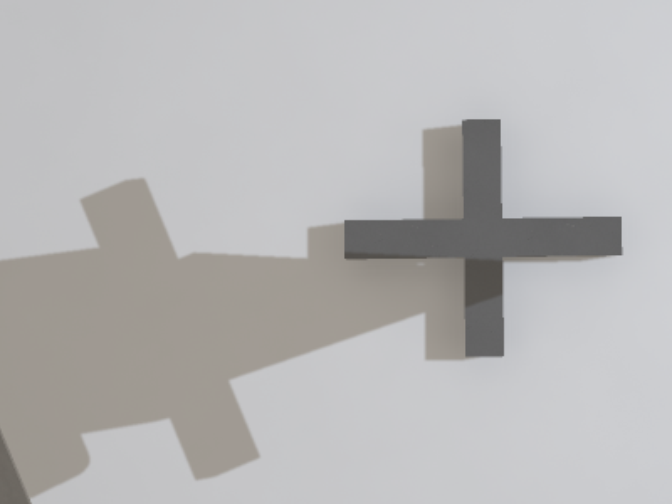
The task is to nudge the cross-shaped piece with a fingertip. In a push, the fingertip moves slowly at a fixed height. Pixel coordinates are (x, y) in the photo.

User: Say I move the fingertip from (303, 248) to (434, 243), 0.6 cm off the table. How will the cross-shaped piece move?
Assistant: It slides along with almost no turn.
